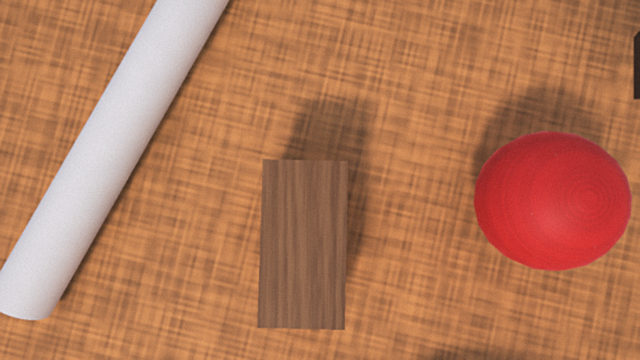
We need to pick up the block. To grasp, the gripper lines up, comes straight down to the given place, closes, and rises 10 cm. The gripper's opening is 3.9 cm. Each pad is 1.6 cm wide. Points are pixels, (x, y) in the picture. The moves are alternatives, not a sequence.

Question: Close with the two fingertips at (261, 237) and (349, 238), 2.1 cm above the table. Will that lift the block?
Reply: Yes

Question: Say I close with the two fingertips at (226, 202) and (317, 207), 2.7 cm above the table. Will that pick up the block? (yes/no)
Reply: no

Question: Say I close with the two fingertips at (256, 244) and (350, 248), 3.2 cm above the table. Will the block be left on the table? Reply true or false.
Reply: false
